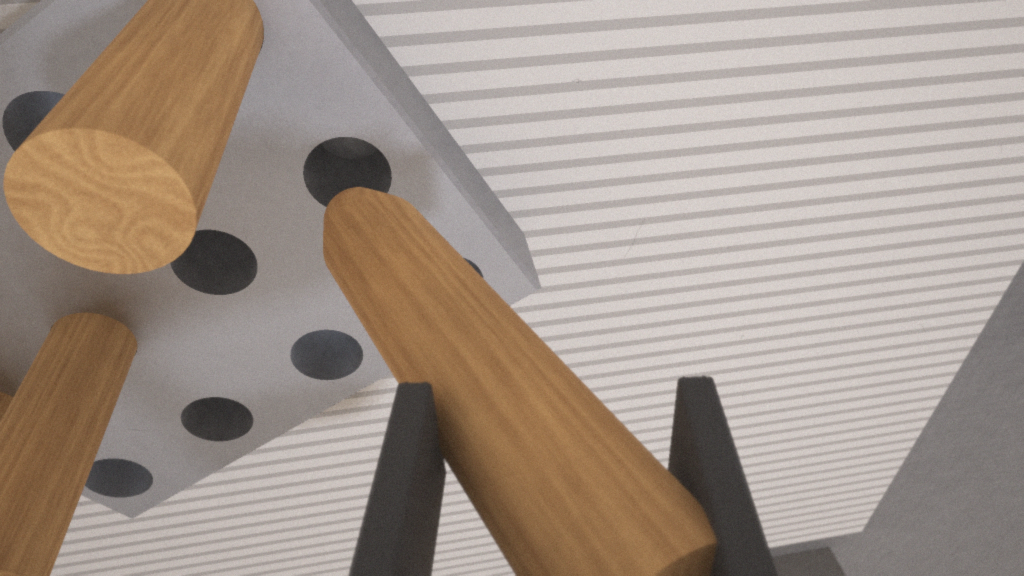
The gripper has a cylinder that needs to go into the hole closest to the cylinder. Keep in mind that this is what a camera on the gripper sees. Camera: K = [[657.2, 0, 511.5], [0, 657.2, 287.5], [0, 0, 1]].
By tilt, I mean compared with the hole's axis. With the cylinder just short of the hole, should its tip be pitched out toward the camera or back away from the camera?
Out toward the camera
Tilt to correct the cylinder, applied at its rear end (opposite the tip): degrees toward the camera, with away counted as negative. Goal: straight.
-8.9°
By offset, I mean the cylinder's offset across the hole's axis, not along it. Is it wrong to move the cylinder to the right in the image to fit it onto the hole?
Yes
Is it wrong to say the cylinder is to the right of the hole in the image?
No
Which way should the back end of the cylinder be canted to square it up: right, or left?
It should be canted left.
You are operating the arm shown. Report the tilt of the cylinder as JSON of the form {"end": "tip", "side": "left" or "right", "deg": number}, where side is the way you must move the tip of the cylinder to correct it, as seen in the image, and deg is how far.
{"end": "tip", "side": "right", "deg": 18.2}
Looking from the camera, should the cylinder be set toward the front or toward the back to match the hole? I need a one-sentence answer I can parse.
It should be set toward the back.
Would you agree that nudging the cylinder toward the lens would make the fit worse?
Yes
